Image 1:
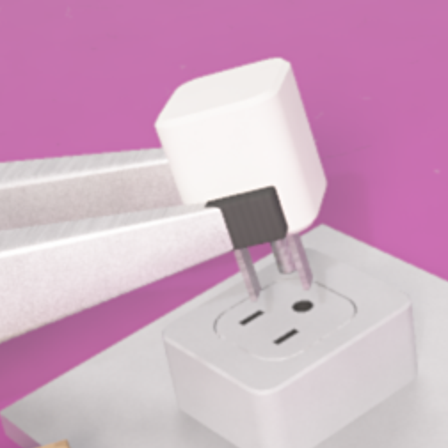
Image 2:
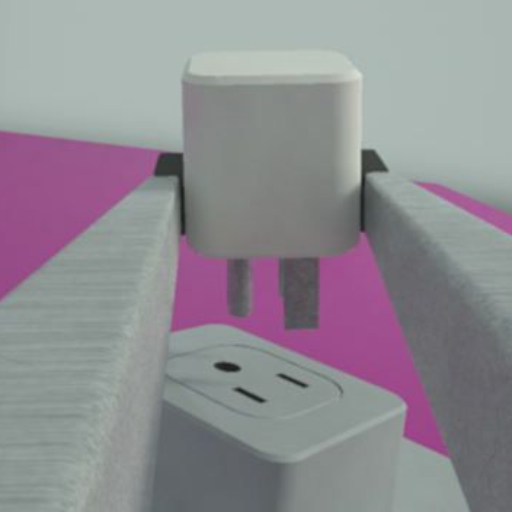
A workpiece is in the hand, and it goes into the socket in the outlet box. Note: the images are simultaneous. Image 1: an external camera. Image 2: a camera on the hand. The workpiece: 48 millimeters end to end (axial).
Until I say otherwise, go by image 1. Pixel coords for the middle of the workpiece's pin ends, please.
(285, 281)
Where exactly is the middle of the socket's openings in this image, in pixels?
(284, 317)
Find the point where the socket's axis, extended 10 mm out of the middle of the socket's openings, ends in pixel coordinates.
(279, 282)
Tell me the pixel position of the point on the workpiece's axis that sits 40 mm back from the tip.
(233, 123)
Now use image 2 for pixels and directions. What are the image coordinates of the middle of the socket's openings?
(250, 377)
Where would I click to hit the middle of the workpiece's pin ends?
(270, 312)
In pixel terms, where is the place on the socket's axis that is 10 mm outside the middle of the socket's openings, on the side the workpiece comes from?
(257, 324)
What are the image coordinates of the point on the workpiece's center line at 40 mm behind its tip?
(269, 107)
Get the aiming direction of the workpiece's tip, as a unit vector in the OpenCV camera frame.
[0.02, 0.98, 0.18]
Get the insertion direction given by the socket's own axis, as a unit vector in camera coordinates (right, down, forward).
[-0.13, 0.99, 0.00]
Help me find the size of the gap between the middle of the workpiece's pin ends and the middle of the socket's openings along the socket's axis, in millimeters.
11.9 mm
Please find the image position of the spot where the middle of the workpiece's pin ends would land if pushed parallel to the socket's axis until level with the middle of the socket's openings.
(262, 374)
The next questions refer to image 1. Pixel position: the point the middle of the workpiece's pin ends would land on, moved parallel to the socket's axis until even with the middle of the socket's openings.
(292, 322)
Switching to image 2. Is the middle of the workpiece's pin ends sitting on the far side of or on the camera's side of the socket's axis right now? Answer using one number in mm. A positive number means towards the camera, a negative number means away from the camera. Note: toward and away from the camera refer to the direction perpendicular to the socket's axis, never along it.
-2.4
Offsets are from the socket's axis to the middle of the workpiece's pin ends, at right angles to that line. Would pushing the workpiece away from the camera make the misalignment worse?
Yes
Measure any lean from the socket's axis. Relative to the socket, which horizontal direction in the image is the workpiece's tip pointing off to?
Right
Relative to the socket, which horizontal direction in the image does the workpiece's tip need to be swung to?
Left
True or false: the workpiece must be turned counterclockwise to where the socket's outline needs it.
False
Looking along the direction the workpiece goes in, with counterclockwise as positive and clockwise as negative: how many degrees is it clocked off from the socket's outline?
43°
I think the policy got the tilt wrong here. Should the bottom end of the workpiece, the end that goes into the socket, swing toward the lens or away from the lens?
toward
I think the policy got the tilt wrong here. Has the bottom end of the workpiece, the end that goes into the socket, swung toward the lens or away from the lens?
away
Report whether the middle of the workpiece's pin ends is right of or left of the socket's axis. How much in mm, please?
right, 2.2 mm
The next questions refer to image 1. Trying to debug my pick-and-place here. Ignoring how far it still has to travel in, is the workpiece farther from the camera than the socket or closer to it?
Closer
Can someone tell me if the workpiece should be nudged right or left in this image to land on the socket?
It should be nudged left.
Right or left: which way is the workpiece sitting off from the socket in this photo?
right
